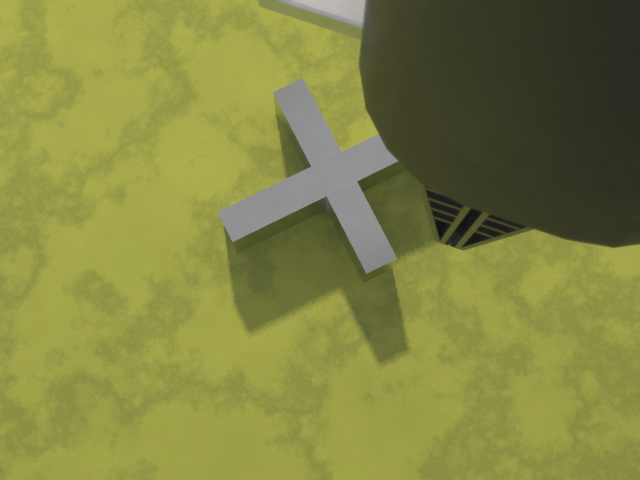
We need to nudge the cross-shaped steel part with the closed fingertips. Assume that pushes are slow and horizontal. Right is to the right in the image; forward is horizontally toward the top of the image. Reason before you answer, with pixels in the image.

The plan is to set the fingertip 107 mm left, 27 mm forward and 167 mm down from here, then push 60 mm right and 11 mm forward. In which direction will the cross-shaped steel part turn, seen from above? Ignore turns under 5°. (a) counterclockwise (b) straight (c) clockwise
Center of mass: (333, 181)
Path: (169, 239) to (302, 216)
Looking along the push, its line passes 12 mm right of the center of mass.
Pushing on the right turns it counterclockwise.
Answer: a
